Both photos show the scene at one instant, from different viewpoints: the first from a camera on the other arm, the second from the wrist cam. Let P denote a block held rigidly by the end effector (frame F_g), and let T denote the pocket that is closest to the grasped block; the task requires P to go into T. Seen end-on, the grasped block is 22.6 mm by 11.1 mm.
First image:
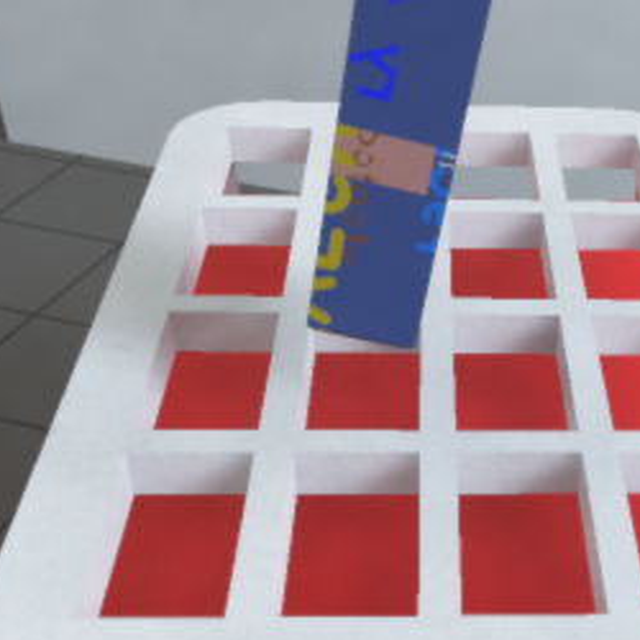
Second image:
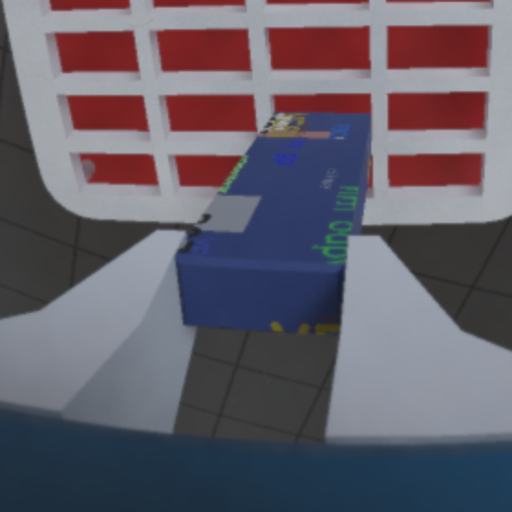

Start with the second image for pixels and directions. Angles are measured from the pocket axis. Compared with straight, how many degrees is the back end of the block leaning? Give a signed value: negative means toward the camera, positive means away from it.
-12°
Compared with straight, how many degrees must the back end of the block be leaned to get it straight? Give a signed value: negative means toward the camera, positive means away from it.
+12°
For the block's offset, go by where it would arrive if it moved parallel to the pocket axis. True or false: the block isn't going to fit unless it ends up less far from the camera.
False
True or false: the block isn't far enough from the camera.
True
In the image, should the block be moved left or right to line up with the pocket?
Left
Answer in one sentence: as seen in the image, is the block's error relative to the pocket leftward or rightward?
Its error is rightward.
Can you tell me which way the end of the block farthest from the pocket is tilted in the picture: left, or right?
Left
